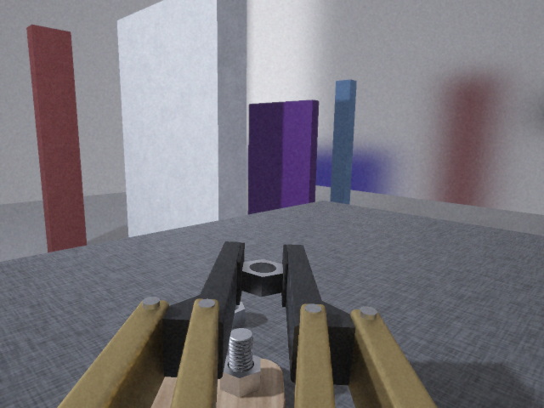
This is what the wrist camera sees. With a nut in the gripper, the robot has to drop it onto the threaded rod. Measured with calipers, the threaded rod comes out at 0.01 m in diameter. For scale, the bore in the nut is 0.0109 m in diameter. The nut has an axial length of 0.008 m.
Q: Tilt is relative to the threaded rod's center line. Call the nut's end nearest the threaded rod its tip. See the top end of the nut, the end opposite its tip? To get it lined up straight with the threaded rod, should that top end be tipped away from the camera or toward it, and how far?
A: Away from the camera, 2 degrees.

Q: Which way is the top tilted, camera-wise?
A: Toward the camera.

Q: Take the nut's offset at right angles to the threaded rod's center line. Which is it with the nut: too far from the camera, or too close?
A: Too far from the camera, 4.5 mm.

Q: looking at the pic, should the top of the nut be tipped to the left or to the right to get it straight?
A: left

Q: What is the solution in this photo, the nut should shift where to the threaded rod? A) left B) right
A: A

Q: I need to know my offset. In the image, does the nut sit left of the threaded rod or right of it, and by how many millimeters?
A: Right of it, 8.2 mm
